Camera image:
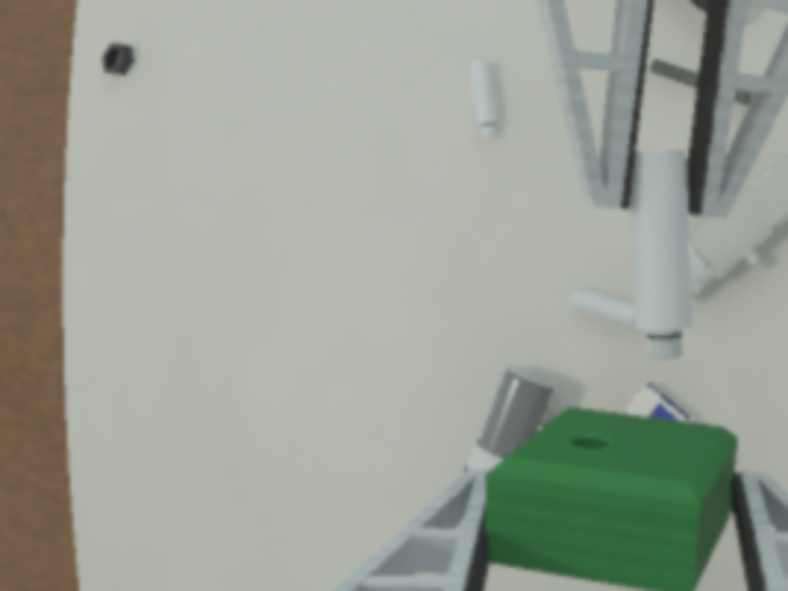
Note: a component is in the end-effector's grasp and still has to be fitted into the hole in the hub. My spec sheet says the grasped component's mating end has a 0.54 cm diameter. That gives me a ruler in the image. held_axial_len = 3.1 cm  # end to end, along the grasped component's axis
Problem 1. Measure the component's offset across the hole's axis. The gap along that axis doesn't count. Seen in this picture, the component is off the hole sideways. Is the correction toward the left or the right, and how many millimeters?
Toward the left, 10.5 mm
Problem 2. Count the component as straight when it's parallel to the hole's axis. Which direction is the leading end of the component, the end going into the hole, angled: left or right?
right
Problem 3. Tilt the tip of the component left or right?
Left
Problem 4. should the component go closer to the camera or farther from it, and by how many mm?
closer to the camera, 8.1 mm
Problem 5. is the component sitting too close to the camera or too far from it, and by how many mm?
too far from the camera, 8.1 mm
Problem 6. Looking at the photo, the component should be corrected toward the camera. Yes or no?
Yes
